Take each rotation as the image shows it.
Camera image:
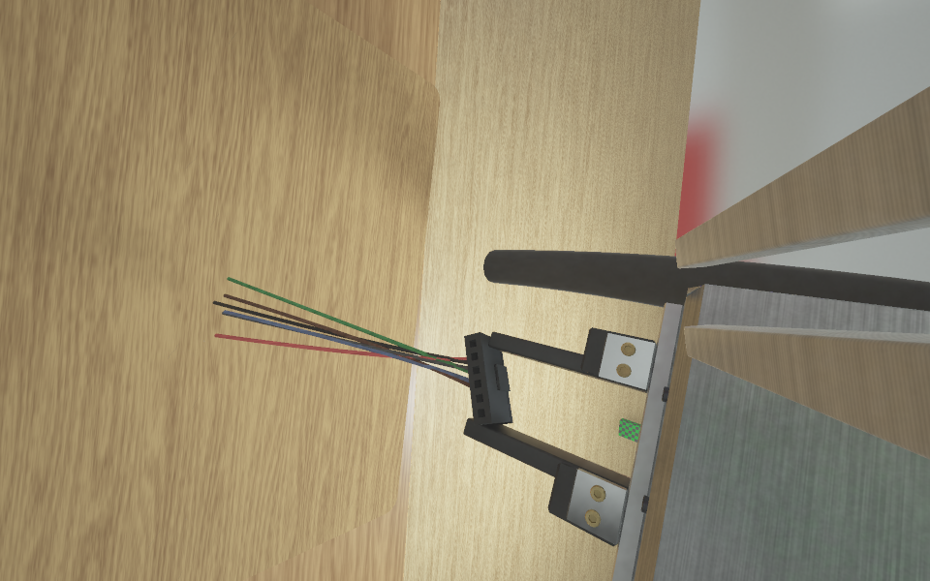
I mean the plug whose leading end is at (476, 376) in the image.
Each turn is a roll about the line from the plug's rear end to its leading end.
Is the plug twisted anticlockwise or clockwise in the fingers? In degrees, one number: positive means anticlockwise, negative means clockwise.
26
